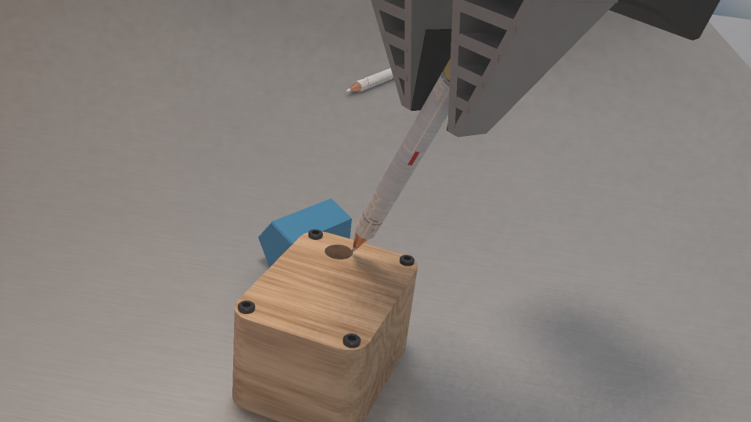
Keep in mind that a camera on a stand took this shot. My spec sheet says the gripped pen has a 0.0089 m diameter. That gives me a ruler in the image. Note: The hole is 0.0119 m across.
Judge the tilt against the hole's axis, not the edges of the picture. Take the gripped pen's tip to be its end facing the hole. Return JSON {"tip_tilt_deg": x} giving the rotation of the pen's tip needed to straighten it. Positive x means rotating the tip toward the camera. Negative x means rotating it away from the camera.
{"tip_tilt_deg": 21}
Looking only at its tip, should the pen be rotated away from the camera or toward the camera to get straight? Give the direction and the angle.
Toward the camera, 21°
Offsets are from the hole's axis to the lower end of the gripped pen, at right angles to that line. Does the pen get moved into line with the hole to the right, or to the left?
left
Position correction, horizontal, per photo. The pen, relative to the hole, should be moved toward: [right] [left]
Left
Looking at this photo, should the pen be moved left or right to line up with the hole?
It should be moved left.
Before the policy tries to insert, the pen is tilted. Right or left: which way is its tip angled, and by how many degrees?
Left, 16 degrees
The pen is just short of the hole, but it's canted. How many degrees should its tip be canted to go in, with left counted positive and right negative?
-16°
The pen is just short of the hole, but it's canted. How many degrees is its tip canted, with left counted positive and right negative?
+16°
